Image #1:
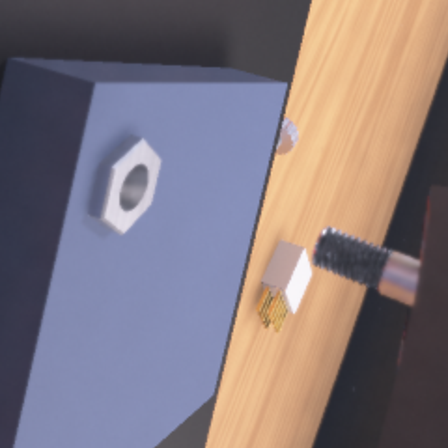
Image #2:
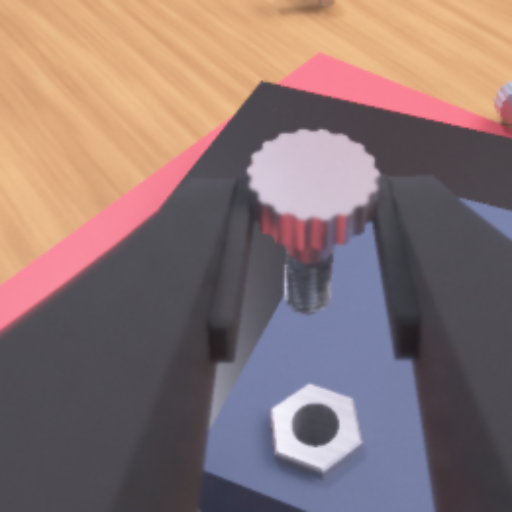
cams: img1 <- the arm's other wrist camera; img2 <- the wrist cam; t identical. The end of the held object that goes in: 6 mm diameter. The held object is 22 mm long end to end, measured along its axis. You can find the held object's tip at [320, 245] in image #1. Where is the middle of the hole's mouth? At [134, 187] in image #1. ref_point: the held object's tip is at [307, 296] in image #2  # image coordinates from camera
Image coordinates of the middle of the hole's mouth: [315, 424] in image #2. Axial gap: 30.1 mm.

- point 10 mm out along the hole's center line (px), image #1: [193, 206]
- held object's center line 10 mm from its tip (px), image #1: [387, 271]
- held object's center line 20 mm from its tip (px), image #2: [312, 184]
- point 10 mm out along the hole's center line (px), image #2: [314, 385]
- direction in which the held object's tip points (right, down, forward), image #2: [-0.04, 0.76, 0.65]
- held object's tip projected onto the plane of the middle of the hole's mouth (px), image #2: [309, 426]
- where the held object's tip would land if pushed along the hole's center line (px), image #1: [132, 184]

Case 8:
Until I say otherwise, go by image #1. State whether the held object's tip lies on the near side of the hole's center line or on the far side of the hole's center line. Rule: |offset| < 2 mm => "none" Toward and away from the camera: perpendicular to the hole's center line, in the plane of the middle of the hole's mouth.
none

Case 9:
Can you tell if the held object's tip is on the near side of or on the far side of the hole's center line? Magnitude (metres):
near side, 0.0008 m

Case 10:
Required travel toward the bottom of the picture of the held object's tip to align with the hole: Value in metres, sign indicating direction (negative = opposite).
0.0004

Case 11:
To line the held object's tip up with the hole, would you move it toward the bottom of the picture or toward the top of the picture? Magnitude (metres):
down, 0.0004 m

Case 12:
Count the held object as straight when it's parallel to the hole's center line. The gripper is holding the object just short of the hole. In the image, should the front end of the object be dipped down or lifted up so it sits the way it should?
down

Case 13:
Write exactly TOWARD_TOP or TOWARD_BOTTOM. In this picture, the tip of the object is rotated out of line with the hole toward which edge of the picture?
TOWARD_TOP

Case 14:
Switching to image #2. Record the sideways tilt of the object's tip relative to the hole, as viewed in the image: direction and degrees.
Left, 2°

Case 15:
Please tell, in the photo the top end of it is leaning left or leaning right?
right
